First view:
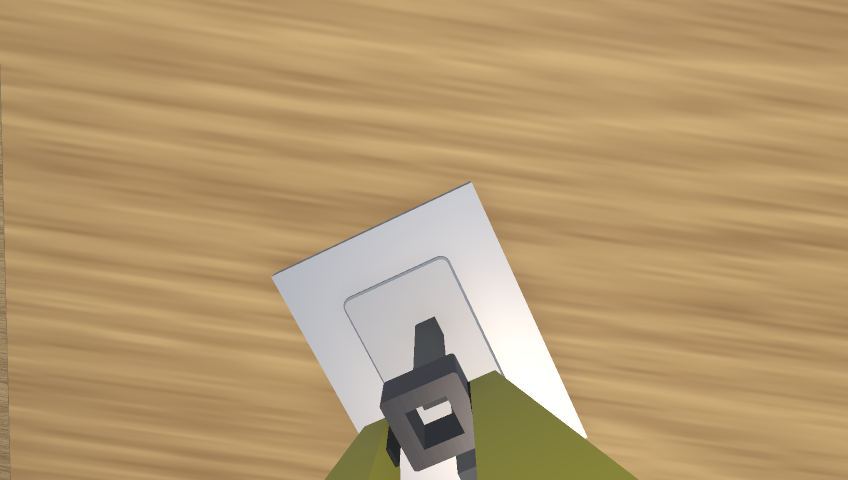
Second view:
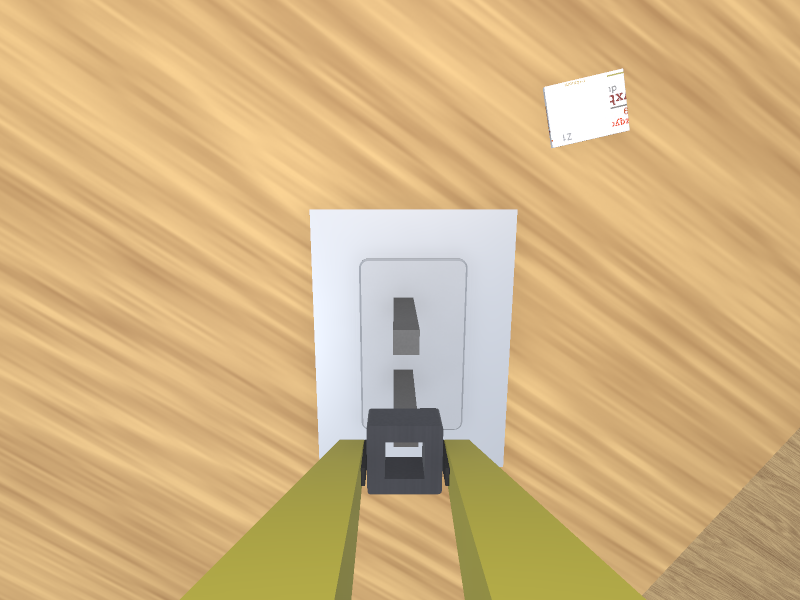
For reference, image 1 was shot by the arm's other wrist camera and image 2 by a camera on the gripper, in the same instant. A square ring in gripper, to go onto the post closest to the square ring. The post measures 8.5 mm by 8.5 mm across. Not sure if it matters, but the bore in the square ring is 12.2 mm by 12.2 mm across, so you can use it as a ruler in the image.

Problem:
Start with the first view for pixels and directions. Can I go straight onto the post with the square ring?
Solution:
Yes. It's lined up and straight, so slide it straight on.
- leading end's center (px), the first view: (434,400)
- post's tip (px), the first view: (431,393)
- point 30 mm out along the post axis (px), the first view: (432,456)
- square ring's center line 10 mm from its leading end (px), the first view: (434,419)
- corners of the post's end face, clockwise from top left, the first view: (412,387), (438,376), (450,399), (424,410)
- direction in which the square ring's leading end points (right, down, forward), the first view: [0.00, -0.21, 0.98]
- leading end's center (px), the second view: (403,440)
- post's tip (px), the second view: (405,435)
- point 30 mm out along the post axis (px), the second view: (408,491)
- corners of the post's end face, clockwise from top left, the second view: (393,423), (418,423), (418,446), (393,446)
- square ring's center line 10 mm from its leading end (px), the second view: (404,457)
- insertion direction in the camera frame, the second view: [0.00, -0.21, 0.98]
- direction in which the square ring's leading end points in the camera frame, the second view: [-0.01, -0.21, 0.98]
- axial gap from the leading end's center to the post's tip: 4 mm
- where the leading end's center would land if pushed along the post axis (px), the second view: (403,434)
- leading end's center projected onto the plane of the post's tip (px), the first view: (434,393)
